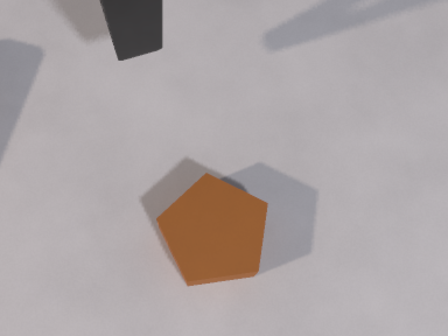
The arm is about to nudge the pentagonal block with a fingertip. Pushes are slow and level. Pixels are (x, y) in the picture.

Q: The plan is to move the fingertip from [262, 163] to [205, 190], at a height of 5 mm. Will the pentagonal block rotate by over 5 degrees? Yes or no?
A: Yes

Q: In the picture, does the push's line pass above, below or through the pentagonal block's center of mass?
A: Above it

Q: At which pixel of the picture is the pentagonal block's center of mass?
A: [214, 232]

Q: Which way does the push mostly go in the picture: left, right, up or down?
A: left
